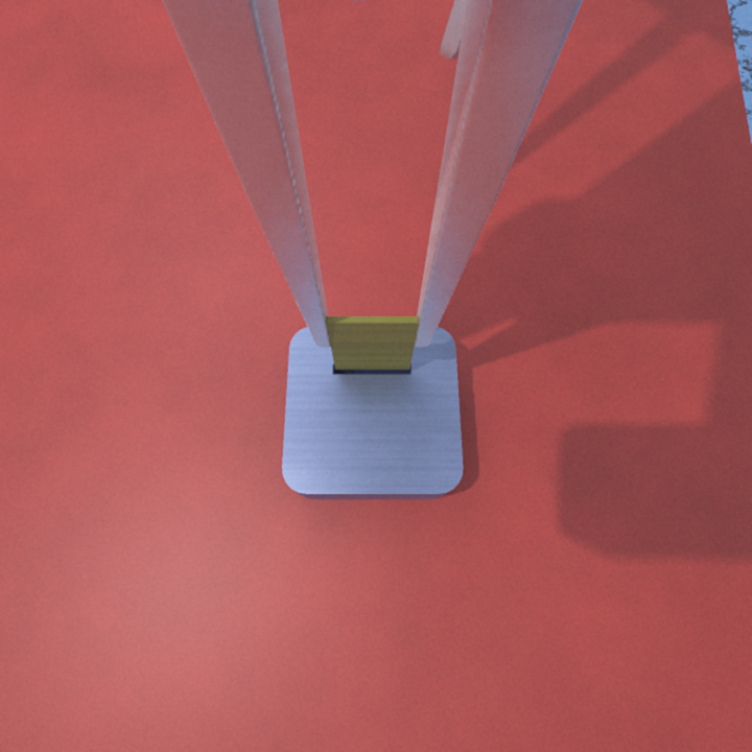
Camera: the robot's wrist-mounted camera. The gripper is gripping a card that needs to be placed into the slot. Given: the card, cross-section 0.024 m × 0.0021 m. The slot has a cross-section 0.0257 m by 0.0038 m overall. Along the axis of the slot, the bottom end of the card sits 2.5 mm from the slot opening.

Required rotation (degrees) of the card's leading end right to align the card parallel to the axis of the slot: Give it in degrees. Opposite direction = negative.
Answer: -0.1
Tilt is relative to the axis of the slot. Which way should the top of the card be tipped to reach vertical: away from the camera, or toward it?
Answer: toward
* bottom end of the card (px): (372, 366)
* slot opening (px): (372, 368)
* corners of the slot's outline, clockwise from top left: (332, 363), (411, 363), (411, 374), (332, 374)
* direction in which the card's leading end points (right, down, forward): [0.00, 0.37, 0.93]
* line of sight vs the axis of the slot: 20.0°
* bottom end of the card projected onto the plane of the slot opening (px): (372, 368)
